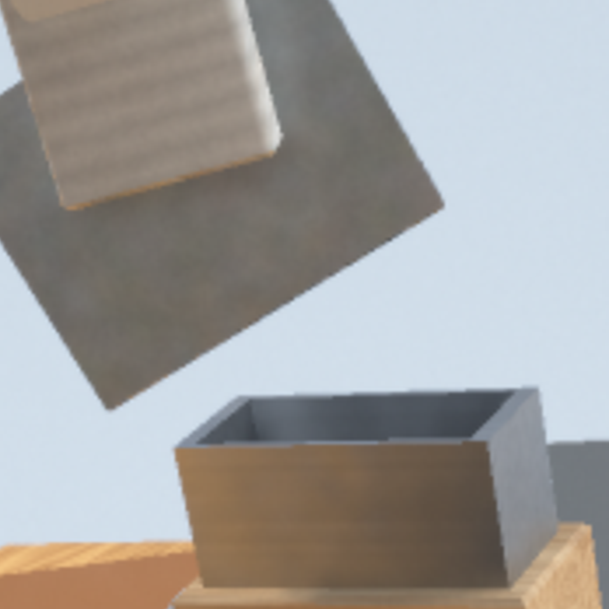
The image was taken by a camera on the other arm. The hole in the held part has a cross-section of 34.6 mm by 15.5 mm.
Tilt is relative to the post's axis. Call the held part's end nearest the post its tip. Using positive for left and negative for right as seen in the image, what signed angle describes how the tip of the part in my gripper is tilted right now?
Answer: -21°

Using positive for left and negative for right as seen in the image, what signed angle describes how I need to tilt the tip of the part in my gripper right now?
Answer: 21°

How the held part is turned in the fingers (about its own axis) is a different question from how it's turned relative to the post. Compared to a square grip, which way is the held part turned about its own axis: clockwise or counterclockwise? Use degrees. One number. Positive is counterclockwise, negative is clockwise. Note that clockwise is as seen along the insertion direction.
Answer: 5

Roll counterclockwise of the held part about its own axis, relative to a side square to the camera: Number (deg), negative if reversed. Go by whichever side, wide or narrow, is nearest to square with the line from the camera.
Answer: -5

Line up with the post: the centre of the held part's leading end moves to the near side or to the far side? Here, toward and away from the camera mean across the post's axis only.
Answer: near side

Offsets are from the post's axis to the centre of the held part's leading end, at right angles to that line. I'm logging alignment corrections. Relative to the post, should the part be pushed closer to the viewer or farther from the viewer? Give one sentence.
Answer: It should be pushed closer to the viewer.

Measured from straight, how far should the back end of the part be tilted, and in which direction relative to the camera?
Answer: 8°, toward the camera

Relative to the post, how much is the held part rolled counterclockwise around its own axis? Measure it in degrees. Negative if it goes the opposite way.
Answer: 27

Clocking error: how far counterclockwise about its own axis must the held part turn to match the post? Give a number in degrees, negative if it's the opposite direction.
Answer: -27

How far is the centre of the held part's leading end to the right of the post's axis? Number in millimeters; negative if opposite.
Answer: -5.5

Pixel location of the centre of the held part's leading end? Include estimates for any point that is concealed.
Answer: (276, 298)

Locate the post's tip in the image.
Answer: (354, 417)

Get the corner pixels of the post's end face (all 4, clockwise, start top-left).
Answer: (172, 447), (236, 396), (539, 387), (487, 441)

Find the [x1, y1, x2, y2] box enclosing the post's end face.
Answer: [172, 387, 539, 447]

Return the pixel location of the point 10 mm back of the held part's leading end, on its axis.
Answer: (223, 208)

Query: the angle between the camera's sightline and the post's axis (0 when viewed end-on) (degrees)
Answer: 72

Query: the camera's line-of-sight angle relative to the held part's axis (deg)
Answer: 84

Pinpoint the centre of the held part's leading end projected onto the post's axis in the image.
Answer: (333, 294)

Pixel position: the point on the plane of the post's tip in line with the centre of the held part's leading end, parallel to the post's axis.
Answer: (299, 420)
